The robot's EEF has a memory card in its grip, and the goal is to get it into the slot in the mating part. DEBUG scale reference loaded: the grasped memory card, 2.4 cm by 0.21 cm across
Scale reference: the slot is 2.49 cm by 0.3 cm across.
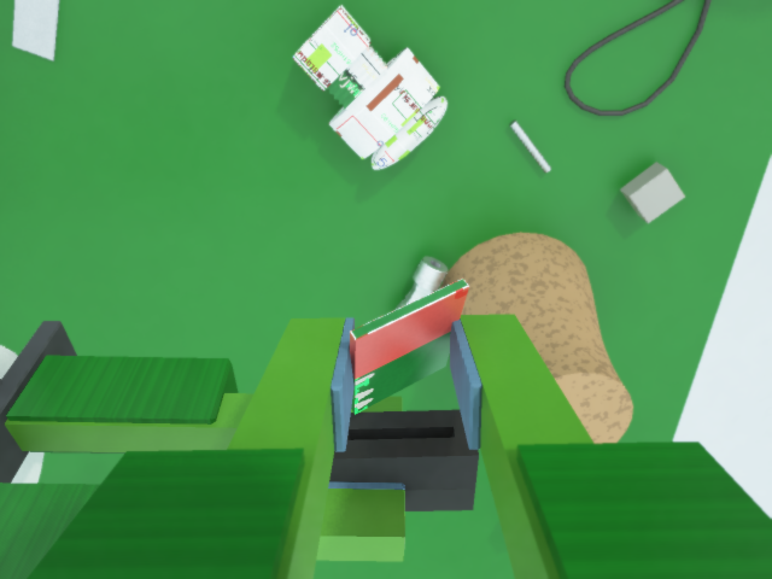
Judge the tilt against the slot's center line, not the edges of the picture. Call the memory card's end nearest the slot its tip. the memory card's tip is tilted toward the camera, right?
no

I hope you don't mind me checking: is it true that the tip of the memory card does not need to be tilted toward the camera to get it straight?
No

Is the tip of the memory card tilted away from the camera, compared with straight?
Yes

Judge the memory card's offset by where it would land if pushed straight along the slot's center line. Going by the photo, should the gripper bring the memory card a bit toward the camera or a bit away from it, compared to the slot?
A bit toward the camera, 3.4 mm.

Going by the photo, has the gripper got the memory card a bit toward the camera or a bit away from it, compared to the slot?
A bit away from the camera, 3.4 mm.

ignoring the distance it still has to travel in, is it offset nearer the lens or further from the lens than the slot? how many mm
further from the lens, 3.4 mm

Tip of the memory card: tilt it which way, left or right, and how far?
5° to the right

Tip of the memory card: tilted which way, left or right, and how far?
5° to the left

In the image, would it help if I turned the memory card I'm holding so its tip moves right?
Yes

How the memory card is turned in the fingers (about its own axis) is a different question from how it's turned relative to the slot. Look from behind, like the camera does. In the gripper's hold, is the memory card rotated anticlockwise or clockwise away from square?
It's rotated anticlockwise by 30 degrees.

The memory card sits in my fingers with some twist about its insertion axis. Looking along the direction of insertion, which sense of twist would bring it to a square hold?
Clockwise

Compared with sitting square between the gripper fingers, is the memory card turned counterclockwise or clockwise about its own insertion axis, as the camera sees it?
Counterclockwise

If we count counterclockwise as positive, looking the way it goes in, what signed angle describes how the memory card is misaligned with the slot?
31°
